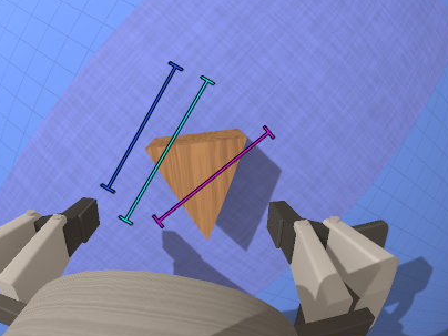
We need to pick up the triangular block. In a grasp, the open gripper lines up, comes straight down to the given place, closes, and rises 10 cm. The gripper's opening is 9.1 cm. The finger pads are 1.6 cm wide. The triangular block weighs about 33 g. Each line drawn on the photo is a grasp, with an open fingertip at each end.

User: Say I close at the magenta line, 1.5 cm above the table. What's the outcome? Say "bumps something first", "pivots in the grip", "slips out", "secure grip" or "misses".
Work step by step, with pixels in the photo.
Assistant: Open fingertips: [158, 221] and [268, 132]
Way in: clear.
The fingers overlap it by 1.9 cm from their tips.
Width at the pads: 3.3 cm
Once gripped, the pads press on it about 25° from head-on.
Weight: about 33 g
Center of mass: [200, 170], 1.0 cm horizontally from the middle of where it's gripped
The pads can hold that.
Answer: secure grip
